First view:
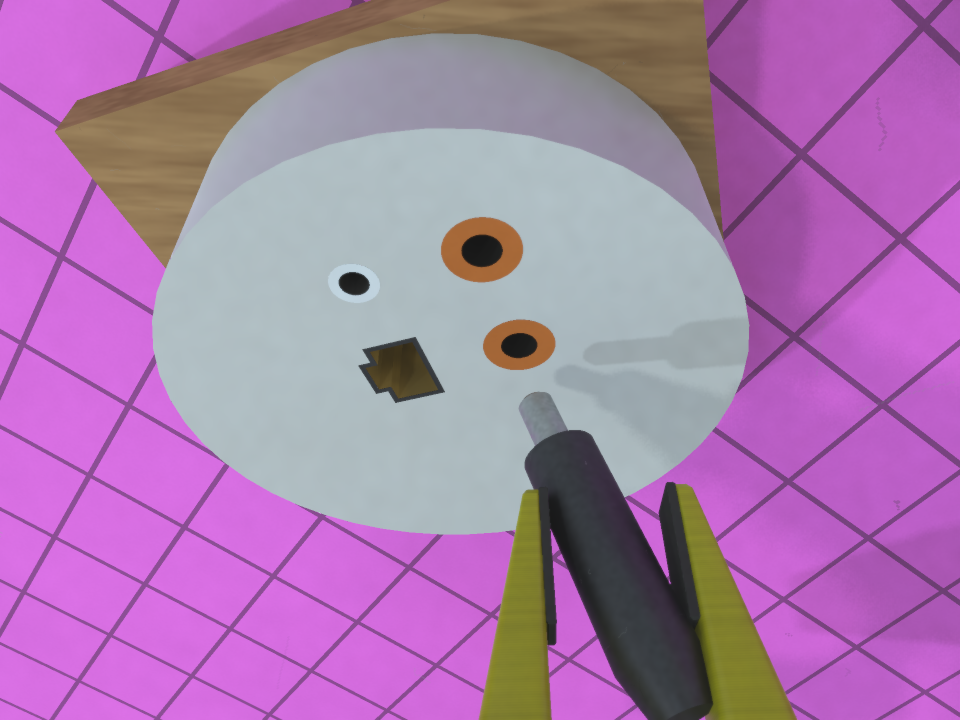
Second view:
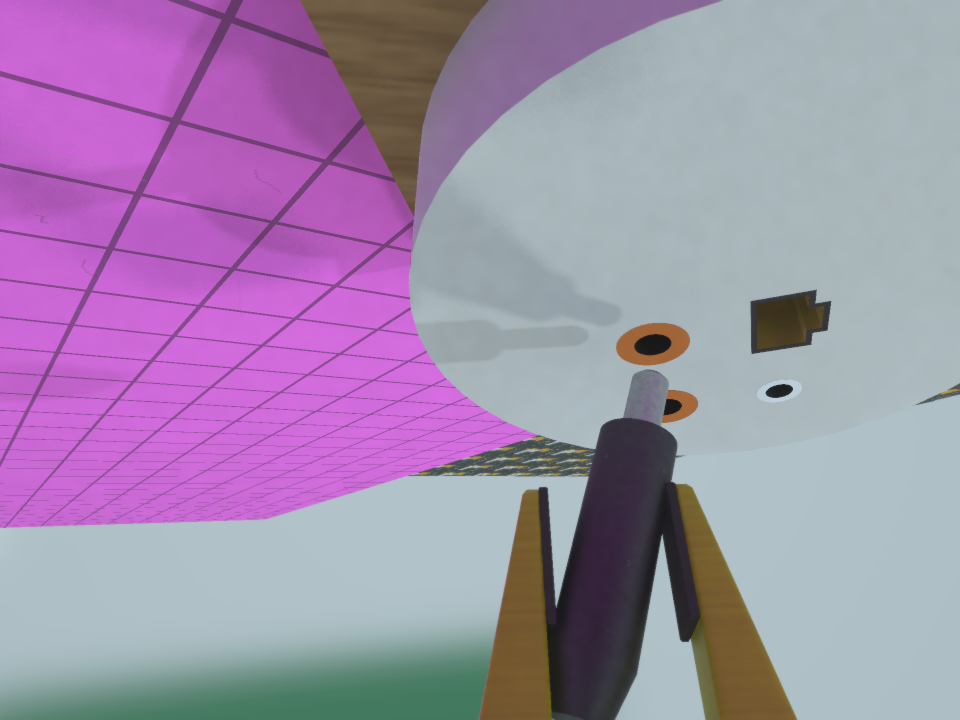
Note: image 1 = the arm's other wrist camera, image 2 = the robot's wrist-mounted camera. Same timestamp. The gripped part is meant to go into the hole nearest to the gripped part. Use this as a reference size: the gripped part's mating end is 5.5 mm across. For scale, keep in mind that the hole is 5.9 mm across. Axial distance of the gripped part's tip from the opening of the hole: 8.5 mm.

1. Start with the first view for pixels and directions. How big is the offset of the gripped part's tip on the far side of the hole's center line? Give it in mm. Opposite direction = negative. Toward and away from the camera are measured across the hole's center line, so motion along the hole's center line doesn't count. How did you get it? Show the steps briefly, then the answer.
The first view: tip at (533, 400), hole at (519, 345)
The second view: tip at (651, 377), hole at (652, 344)
Let g be the gap along the axis, d the offset away from the first view's camera, and s the offset to the right in the first view
s ≈ 1.6 mm
In the first view it looks 8.7 mm out along the axis: 0.72 g + 0.69 d - 0.01 s = 8.7
In the second view it looks 4.8 mm out along the axis: 0.82 g - 0.56 d - 0.1 s = 4.8
Solving: g = 8.6 mm, d = 3.7 mm
Answer: 3.7
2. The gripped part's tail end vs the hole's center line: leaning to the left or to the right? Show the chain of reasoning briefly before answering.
Tip at (533, 400)
30 mm back along its center line: (613, 568)
If it were straight, that would be at (548, 579)
The difference has a component of 66.3 px to the right
At about 7.77 px/mm, that's 66.3 / 7.77 = 8.5 mm
Its tail end leans asin(8.5 / 30) = 16° that way, so its tip points to the left
Answer: Right
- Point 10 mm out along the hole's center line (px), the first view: (522, 393)
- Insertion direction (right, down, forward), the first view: [-0.02, -0.73, 0.68]
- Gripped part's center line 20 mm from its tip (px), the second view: (626, 495)
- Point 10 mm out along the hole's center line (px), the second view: (660, 397)
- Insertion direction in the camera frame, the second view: [0.01, -0.83, 0.56]
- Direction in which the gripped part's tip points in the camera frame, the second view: [0.29, -0.80, 0.53]
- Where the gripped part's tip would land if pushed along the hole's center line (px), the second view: (644, 331)
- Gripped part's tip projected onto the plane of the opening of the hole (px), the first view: (530, 360)
